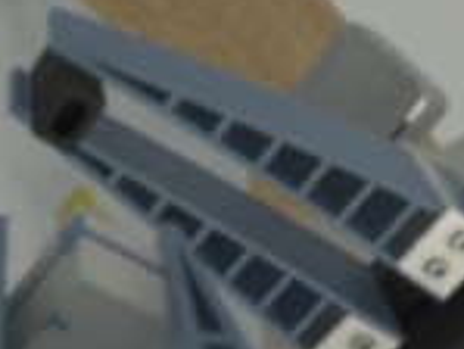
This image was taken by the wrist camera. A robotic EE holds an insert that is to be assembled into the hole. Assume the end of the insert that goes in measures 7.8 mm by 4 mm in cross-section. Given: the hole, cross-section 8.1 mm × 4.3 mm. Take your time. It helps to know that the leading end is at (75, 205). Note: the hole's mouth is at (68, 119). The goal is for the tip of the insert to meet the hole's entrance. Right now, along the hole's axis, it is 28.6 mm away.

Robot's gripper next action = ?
It's lined up and straight, so guide it straight in.
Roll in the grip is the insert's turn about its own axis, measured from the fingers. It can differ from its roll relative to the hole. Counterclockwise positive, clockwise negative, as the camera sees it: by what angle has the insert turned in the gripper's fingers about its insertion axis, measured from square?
-29°
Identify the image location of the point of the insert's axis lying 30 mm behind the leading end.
(84, 336)
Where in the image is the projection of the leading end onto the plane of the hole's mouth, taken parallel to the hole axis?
(68, 120)
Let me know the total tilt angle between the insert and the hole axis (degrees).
0 deg
